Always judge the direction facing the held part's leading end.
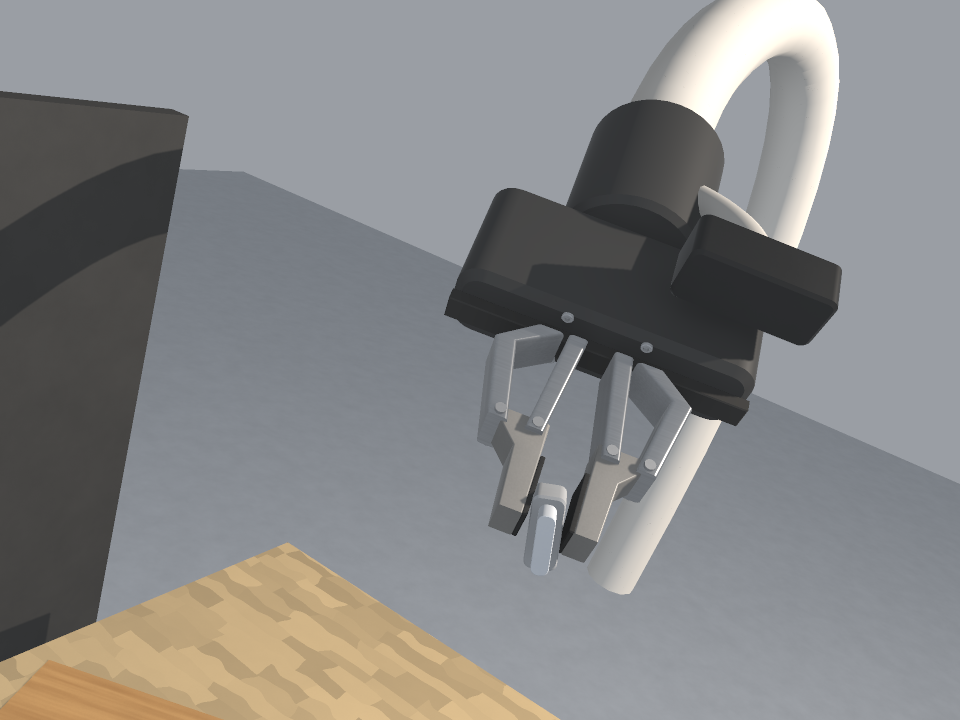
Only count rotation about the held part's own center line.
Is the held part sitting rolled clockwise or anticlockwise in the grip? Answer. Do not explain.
Anticlockwise
